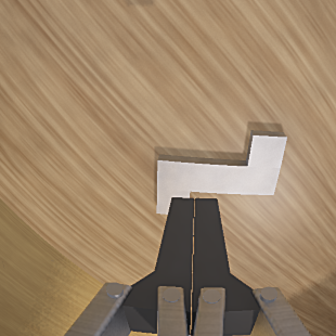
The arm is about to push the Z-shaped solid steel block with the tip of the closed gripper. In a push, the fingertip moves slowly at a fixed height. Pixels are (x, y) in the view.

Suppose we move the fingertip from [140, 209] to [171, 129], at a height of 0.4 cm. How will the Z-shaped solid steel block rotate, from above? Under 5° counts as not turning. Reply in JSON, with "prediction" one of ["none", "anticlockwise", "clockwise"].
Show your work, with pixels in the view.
In the view, it goes mostly up.
The center of mass is at [218, 176].
The push's line passes left of the center of mass.
Pushing up, left of the center of mass, turns it clockwise.
Answer: {"prediction": "clockwise"}
